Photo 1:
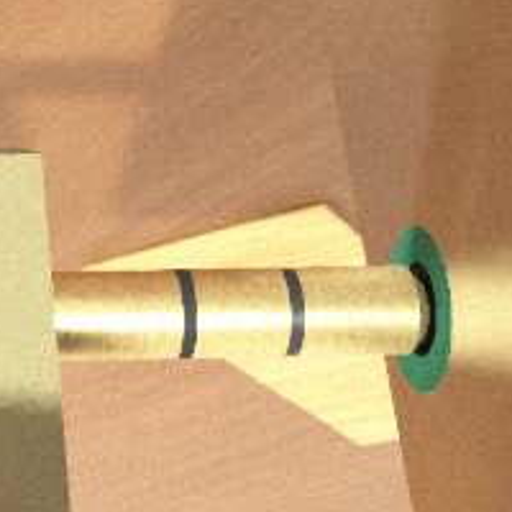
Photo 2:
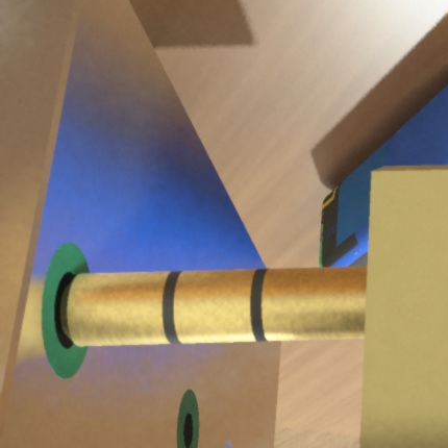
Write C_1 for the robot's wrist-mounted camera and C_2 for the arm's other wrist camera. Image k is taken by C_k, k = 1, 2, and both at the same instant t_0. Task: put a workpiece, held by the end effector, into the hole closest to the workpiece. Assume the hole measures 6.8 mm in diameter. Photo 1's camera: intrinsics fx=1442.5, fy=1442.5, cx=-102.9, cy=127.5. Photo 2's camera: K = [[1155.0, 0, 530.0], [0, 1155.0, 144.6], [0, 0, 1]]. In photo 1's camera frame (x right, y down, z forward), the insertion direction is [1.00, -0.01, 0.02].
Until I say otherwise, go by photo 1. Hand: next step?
It's lined up and straight, so guide it straight in.
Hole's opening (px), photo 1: x=419, y=309
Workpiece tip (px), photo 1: x=416, y=309
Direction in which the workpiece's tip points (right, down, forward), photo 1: [1.00, -0.02, 0.02]
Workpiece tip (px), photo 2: x=70, y=310
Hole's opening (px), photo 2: x=68, y=310
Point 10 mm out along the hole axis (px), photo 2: x=182, y=306
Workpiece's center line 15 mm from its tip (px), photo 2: x=240, y=305
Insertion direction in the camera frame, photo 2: [-1.00, 0.03, -0.02]
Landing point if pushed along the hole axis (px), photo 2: x=68, y=310
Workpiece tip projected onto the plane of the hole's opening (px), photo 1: x=418, y=309
